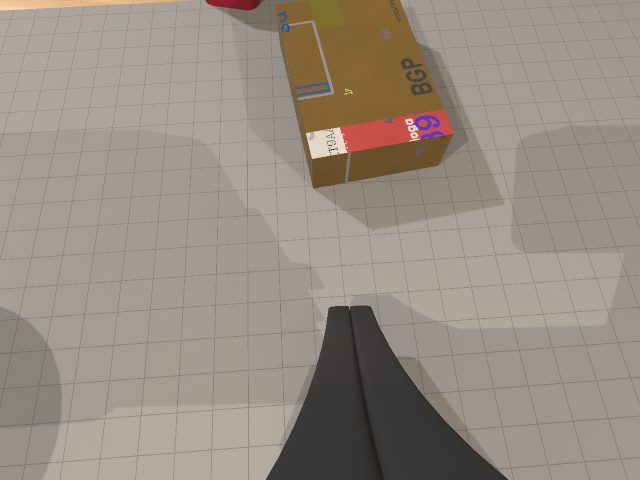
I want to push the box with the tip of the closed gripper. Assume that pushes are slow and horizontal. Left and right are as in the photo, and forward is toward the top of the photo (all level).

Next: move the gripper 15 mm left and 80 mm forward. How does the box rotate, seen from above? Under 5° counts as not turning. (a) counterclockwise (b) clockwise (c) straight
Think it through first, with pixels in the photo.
The push goes from (349, 311) to (307, 114).
In the photo, it goes mostly up.
The center of mass is at (355, 83). Projected to the push's height, it's at (356, 78).
The push's line passes left of the center of mass.
Pushing up, left of the center of mass, turns it clockwise.
Answer: b
